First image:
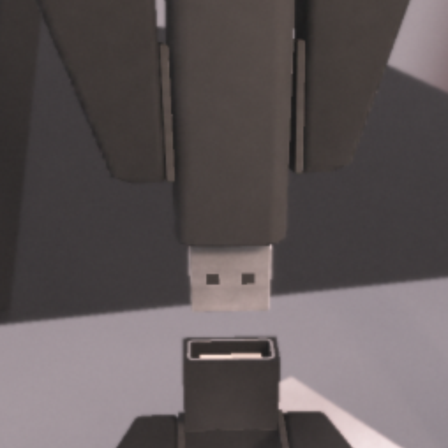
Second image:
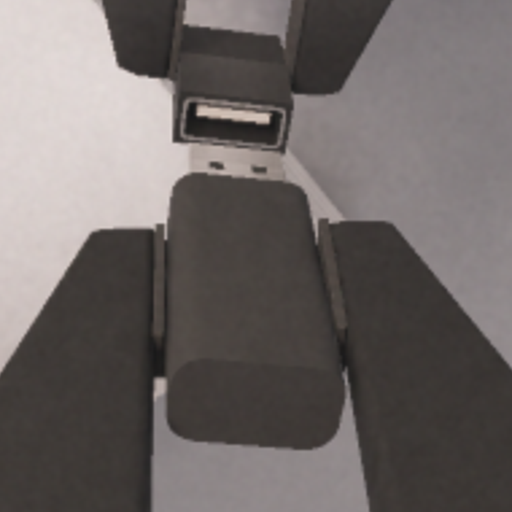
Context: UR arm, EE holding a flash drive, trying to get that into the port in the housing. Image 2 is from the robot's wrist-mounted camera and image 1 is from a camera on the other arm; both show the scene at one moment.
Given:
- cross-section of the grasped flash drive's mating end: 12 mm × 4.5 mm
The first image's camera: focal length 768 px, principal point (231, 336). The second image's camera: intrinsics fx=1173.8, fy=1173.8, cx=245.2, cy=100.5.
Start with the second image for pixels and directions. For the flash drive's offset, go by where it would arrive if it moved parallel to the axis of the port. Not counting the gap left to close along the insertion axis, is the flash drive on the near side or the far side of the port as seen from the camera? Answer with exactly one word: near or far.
far
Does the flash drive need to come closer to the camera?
Yes.
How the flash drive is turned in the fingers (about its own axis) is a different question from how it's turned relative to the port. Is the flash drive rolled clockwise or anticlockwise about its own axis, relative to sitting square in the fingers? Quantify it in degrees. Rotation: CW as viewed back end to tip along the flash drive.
clockwise, 9 degrees
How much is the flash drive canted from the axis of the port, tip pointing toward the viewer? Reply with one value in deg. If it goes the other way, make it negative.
0
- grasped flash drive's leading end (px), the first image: (229, 305)
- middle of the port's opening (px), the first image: (230, 349)
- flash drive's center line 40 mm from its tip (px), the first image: (229, 33)
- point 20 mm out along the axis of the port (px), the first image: (231, 232)
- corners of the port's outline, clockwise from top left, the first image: (190, 341), (269, 340), (272, 357), (190, 359)
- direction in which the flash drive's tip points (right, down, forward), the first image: [0.00, 0.86, 0.52]
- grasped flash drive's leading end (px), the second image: (233, 162)
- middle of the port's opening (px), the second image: (233, 123)
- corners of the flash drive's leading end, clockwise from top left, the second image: (188, 141), (282, 151), (276, 182), (184, 172)
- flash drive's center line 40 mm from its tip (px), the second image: (251, 356)
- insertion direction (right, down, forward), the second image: [-0.05, -0.42, 0.90]
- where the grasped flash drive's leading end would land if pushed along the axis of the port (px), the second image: (231, 138)
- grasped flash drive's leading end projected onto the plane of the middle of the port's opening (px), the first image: (229, 342)
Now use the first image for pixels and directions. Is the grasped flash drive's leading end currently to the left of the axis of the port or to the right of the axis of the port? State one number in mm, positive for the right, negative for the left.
-0.1
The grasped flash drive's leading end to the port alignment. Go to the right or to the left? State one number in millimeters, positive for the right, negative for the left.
0.1
